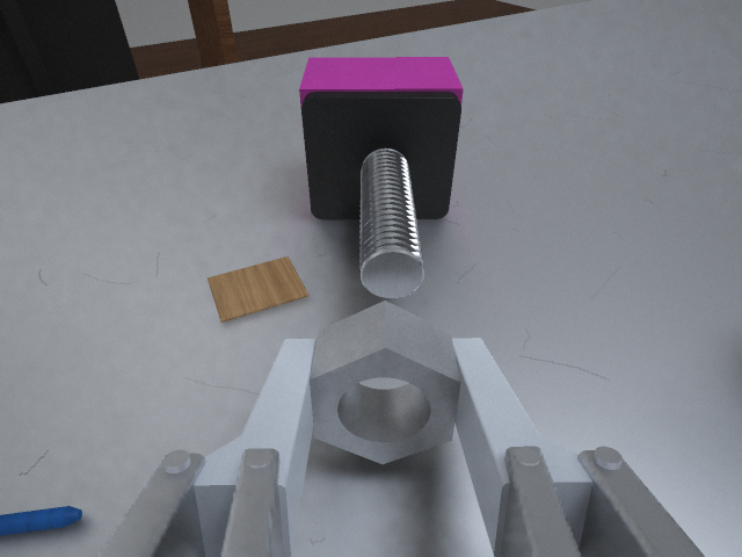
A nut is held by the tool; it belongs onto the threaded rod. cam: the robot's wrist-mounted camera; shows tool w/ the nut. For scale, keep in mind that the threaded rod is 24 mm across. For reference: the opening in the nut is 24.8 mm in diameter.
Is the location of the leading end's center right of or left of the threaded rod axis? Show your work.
Leading end at (383, 359), threaded rod at (392, 276)
Gap along the axis ≈ 36.8 mm
Pushed straight on, it lands at (380, 280)
Its miss has a component of 12.0 px left
Scale that way ≈ 2.77 px/mm
Offset = 12.0 / 2.77 = 4.3 mm
=> left
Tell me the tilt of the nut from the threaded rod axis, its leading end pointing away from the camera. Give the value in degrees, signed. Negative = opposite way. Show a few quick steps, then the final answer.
If it were straight, the nut would be seen about 50° from end-on
It's seen about 42° from end-on
Its tail end leans 50 - 42 = 8° towards the camera, so its leading end points away from the camera
=> +8
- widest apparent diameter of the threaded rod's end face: 60 px
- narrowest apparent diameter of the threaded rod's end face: 46 px
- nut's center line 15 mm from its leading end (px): (383, 396)
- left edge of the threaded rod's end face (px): (362, 277)
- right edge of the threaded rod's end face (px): (422, 274)
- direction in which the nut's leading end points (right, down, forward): [0.02, -0.54, 0.84]
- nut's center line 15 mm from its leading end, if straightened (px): (385, 401)
